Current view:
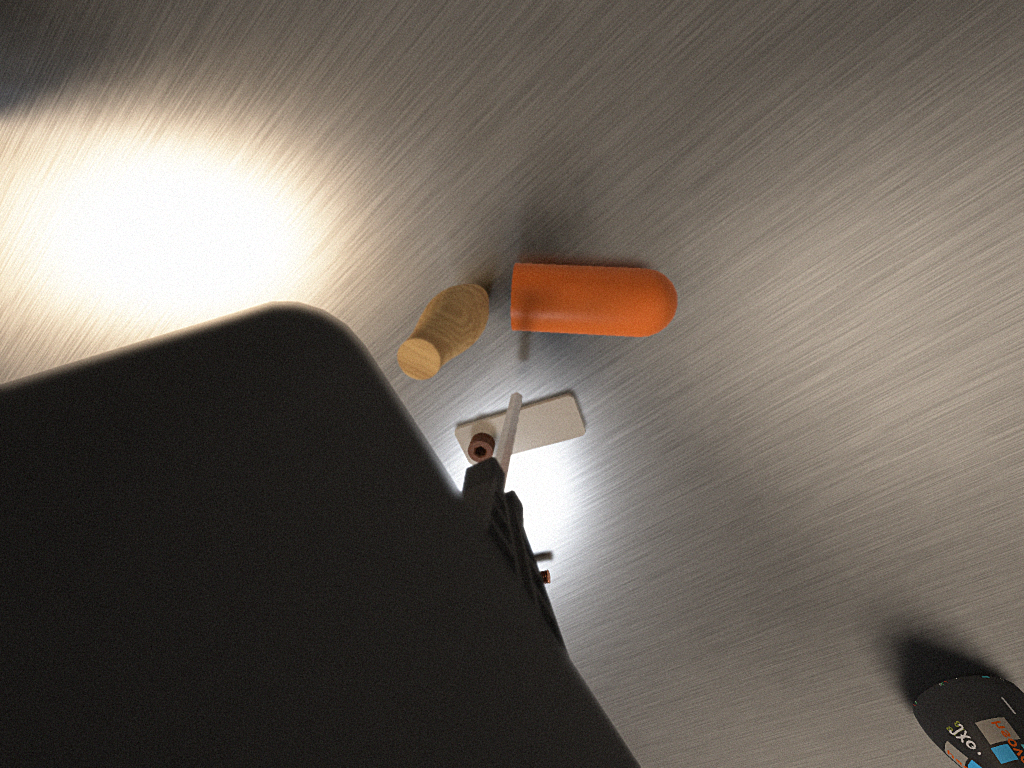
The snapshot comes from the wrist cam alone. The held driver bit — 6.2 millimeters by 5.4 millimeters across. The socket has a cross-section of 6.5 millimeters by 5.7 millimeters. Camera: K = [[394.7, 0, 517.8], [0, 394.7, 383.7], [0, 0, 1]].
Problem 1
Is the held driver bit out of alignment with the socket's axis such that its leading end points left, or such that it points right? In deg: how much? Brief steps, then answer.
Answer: Leading end at [516, 397]
50 mm back along its center line: [503, 457]
If it were straight, that would be at [504, 457]
The difference has a component of 0.6 px left
At about 2.77 px/mm, that's 0.6 / 2.77 = 0.2 mm
Its rear end leans asin(0.2 / 50) = 0° that way
Final answer: 0°
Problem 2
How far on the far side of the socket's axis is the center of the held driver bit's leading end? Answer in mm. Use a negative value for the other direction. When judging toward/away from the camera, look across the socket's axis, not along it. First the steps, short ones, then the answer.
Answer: Leading end at [516, 397], socket at [480, 452]
Gap along the axis ≈ 4.2 mm
Pushed straight in, it lands at [517, 393]
Its miss has a component of 65.9 px to the near side
Scale that way ≈ 1.71 px/mm
Offset = 65.9 / 1.71 = 38.5 mm
Final answer: -38.5
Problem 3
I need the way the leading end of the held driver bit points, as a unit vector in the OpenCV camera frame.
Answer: [0.09, -0.40, 0.91]
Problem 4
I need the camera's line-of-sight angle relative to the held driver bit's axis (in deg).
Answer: 26°
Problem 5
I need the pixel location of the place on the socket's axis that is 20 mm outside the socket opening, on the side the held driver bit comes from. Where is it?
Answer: [473, 475]
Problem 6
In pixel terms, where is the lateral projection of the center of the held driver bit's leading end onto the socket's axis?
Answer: [478, 456]
